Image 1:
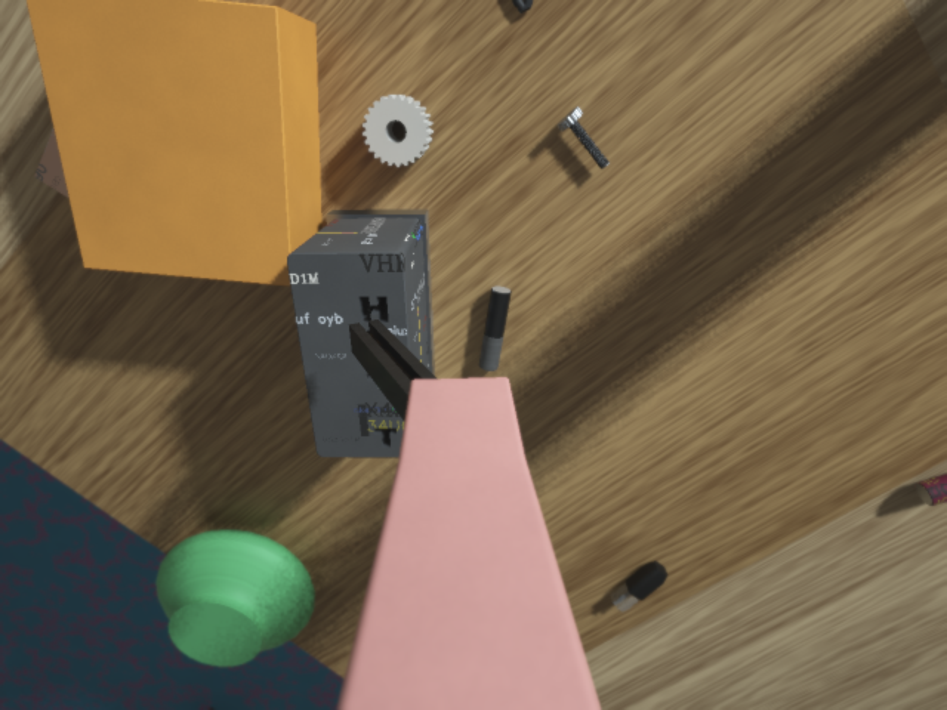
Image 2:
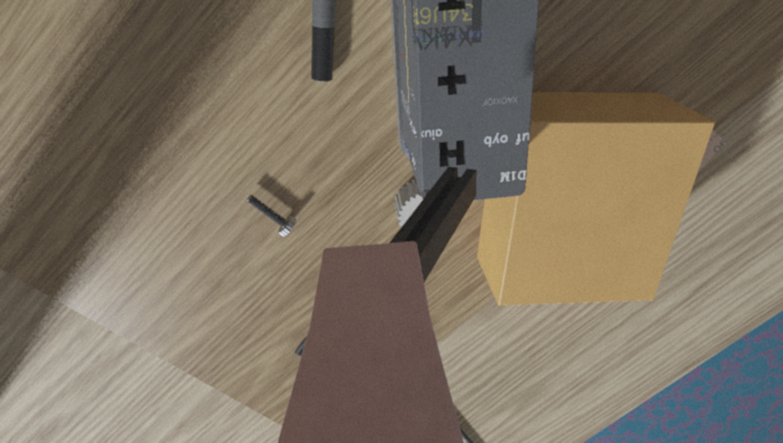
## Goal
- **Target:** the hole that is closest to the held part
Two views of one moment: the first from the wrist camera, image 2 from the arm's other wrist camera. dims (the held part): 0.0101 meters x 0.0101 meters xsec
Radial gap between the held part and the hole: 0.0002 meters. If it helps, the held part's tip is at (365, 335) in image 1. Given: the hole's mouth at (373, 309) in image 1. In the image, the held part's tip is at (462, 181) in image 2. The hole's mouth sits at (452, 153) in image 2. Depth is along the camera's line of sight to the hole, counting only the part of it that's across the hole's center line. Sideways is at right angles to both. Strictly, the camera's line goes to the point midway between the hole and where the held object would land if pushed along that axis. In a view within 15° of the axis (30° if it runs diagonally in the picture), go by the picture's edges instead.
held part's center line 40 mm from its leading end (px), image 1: (409, 386)
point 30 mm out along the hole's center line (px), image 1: (356, 341)
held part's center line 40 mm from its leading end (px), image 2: (422, 239)
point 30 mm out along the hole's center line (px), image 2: (470, 187)
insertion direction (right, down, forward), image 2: [-0.09, -0.48, 0.87]
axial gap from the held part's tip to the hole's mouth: 0.0250 m
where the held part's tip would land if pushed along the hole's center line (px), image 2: (448, 154)
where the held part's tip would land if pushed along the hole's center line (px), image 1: (378, 309)
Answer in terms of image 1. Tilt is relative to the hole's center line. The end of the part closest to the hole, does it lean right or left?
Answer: It leans left.
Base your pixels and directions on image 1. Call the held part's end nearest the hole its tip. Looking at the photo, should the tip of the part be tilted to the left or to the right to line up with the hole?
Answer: To the right.
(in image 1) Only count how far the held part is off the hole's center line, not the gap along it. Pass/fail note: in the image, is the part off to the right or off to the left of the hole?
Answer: Off to the right
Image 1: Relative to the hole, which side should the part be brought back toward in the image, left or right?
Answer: Left
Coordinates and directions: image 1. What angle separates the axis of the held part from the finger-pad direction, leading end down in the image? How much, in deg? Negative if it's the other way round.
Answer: 2
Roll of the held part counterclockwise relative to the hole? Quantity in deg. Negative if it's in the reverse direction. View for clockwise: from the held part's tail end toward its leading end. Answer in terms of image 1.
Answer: 0
